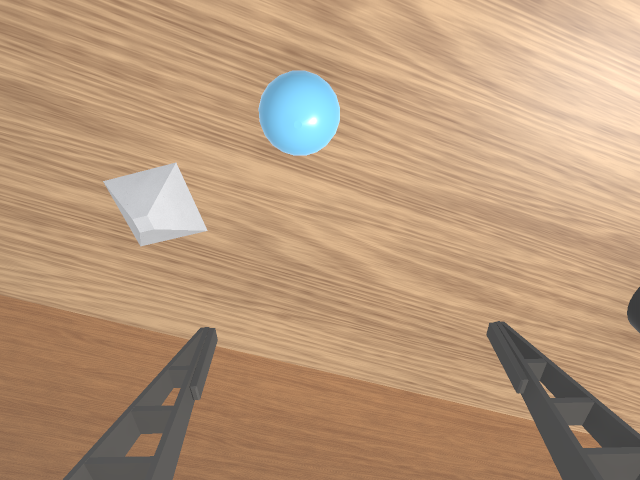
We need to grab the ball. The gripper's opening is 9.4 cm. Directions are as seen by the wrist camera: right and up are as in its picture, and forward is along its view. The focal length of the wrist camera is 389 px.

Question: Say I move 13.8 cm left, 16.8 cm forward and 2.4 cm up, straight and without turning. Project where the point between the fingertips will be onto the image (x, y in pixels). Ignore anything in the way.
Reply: [157, 249]

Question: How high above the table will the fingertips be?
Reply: 1.6 cm

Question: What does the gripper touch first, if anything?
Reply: Nothing

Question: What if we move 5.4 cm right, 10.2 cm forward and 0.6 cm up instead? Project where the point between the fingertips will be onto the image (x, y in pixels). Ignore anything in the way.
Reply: [427, 282]

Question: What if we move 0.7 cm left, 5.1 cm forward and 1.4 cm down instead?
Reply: [327, 334]

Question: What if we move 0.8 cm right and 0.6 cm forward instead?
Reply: [372, 326]
